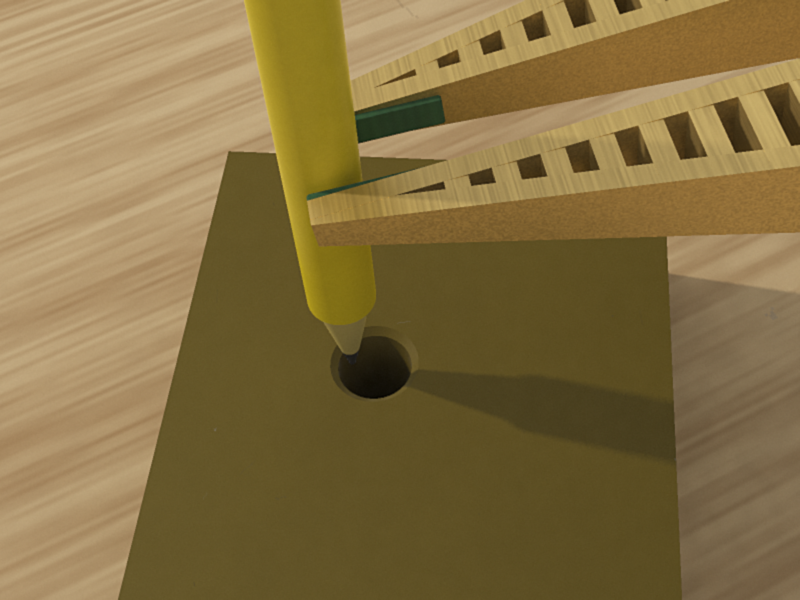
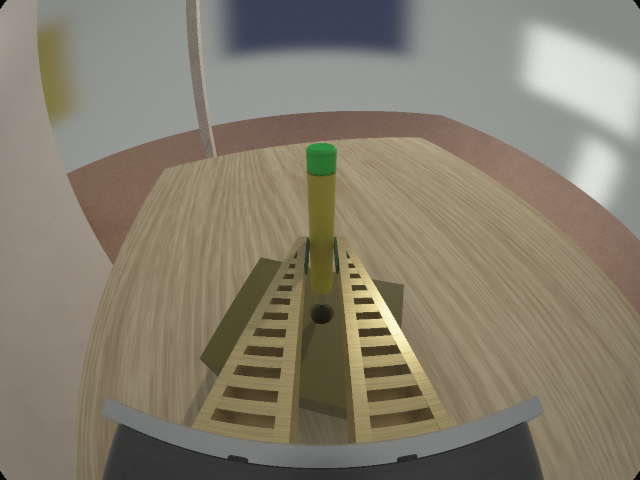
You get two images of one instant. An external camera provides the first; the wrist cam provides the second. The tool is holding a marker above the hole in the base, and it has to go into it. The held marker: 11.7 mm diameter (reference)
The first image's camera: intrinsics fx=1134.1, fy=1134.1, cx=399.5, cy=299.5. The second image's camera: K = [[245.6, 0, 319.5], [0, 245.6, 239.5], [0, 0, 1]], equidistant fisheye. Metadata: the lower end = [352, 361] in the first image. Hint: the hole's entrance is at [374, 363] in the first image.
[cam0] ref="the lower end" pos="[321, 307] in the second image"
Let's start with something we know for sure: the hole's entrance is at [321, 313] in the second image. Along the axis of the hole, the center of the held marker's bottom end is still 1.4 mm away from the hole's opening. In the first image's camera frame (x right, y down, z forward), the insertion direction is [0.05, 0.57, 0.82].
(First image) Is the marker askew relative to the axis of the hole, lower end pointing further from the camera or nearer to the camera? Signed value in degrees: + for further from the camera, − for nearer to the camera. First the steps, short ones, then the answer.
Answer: Lower end at [352, 361]
50 mm back along its center line: [323, 184]
If it were straight, that would be at [323, 184]
The difference has a component of 0.0 px nearer to the camera
At about 5.11 px/mm, that's 0.0 / 5.11 = 0.0 mm
Its top leans asin(0.0 / 50) = 0° that way
So: 0
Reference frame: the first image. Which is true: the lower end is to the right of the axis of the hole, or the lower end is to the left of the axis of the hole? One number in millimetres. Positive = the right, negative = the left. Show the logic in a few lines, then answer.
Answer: Lower end at [352, 361], hole at [374, 363]
Gap along the axis ≈ 1.4 mm
Pushed straight in, it lands at [353, 365]
Its miss has a component of 21.4 px to the left
Scale that way ≈ 5.39 px/mm
Offset = 21.4 / 5.39 = 4.0 mm
So: -4.0
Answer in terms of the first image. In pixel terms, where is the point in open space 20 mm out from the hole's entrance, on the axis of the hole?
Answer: [366, 301]
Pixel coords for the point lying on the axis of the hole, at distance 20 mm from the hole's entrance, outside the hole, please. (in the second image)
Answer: [321, 294]
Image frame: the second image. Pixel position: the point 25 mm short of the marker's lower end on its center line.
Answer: [321, 281]
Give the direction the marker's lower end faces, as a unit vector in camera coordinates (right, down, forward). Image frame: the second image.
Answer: [0.01, 0.77, 0.64]
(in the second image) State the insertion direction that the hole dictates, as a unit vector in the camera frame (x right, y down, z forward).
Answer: [0.01, 0.77, 0.64]
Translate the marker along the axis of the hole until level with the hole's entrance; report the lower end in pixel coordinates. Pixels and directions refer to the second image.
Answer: [321, 308]
